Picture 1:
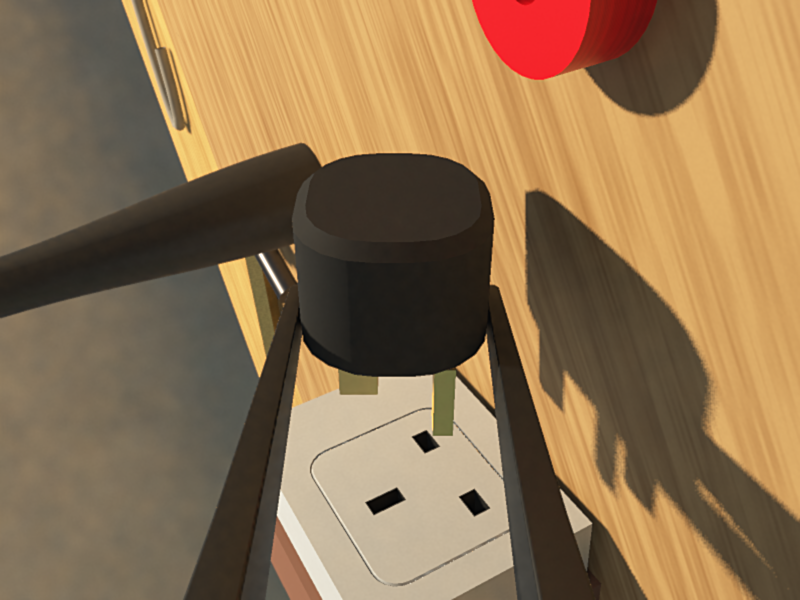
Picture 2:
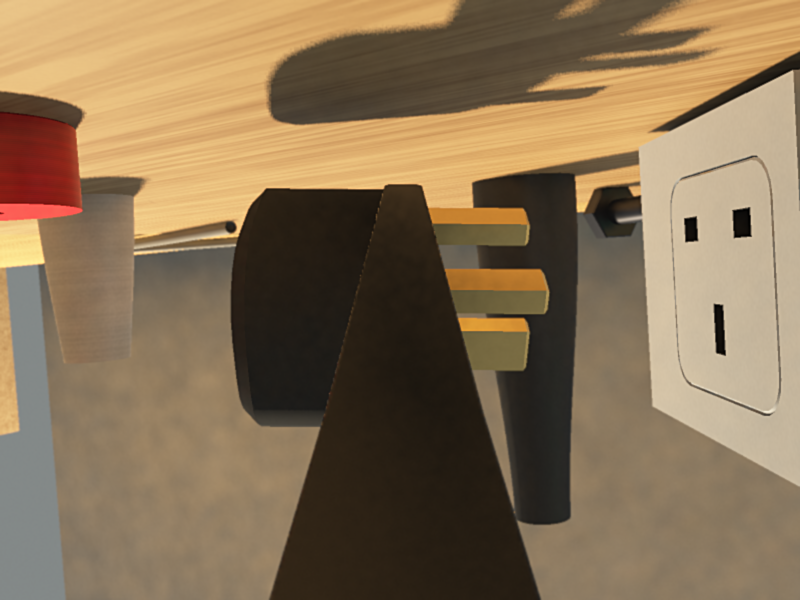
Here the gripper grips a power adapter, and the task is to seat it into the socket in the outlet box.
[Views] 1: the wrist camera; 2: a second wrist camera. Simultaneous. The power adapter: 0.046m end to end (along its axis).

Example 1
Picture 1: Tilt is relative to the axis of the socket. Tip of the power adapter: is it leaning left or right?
Left.

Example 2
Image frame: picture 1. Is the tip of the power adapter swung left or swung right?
It's swung left.

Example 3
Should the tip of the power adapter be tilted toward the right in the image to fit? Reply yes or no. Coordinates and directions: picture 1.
yes

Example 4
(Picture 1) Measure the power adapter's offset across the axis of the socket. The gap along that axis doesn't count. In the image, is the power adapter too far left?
Yes

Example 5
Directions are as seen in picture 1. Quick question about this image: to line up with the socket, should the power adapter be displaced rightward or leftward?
It should be displaced rightward.

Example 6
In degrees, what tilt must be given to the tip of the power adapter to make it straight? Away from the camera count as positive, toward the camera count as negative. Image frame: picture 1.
+2°

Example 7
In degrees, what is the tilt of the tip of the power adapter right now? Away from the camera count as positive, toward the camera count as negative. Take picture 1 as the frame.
-2°

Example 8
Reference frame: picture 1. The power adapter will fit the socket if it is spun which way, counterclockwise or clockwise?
counterclockwise
